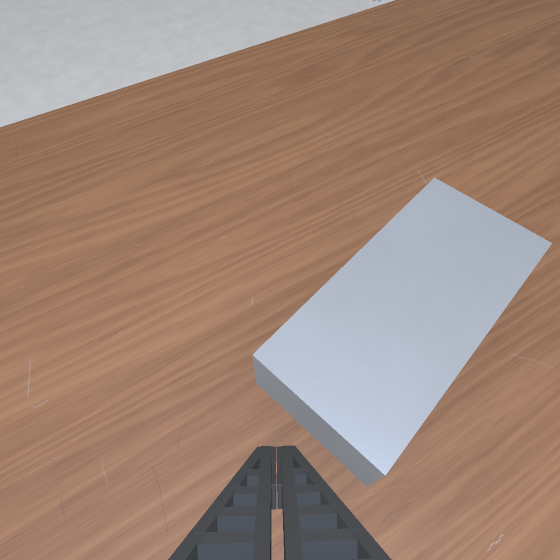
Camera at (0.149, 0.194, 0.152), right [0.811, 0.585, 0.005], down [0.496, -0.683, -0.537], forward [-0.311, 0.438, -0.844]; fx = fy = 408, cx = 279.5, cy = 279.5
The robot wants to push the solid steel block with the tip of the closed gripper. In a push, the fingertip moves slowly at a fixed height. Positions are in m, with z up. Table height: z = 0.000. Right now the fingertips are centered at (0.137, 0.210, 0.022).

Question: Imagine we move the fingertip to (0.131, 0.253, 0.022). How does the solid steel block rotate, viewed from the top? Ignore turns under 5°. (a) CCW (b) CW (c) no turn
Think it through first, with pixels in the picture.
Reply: The push goes from (276, 456) to (335, 336).
In the picture, it goes mostly up.
The center of mass is at (404, 312). Projected to the push's height, it's at (411, 301).
The push's line passes left of the center of mass.
Pushing up, left of the center of mass, turns it clockwise.
Answer: b
